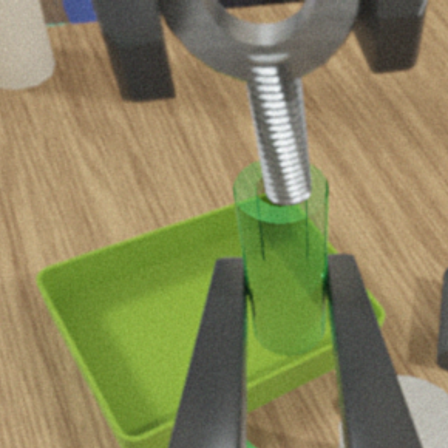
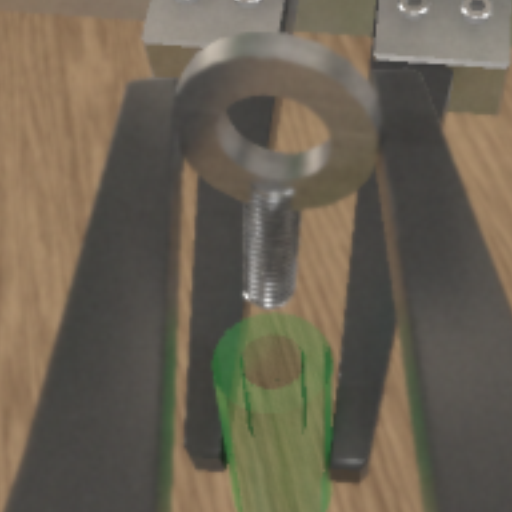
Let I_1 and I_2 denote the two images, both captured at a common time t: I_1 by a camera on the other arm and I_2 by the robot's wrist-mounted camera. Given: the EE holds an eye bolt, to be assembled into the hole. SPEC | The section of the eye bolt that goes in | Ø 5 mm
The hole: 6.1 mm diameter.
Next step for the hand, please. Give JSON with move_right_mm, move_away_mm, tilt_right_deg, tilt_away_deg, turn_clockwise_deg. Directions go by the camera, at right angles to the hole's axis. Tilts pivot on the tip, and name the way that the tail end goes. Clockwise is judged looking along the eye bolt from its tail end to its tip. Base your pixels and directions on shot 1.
{"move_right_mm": -0.9, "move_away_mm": 5.2, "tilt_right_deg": 4, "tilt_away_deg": 0, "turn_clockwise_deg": 0}
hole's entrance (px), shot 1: (281,188)
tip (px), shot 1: (289,190)
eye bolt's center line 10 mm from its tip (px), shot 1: (277,106)
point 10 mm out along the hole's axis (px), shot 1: (276,112)
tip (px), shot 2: (268,289)
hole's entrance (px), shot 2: (272,361)
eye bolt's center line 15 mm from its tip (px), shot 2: (274,179)
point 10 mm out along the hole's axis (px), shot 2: (267,297)
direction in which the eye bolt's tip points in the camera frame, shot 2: [-0.11, 0.60, 0.79]
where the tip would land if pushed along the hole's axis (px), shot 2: (270,315)
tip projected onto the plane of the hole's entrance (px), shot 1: (290,220)
